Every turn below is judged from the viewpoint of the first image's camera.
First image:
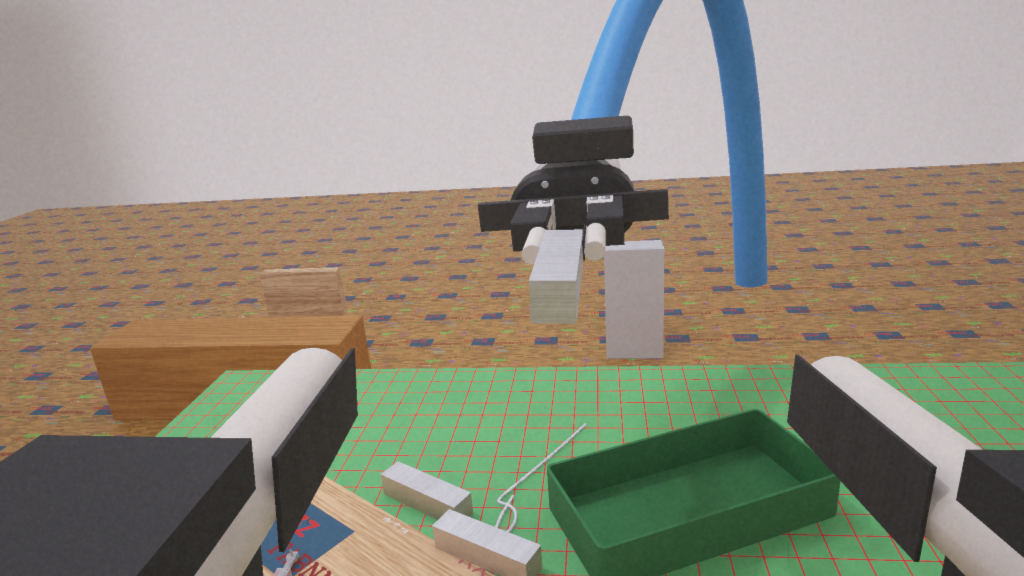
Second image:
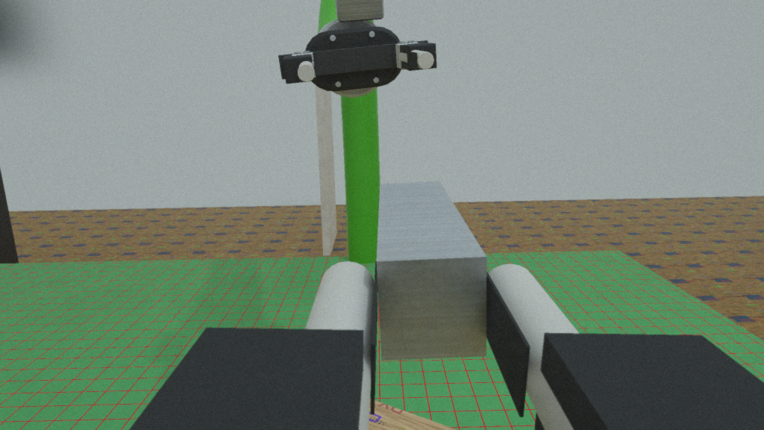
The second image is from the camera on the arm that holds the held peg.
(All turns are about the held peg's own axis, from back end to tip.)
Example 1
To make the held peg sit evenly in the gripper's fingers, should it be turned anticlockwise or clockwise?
anticlockwise
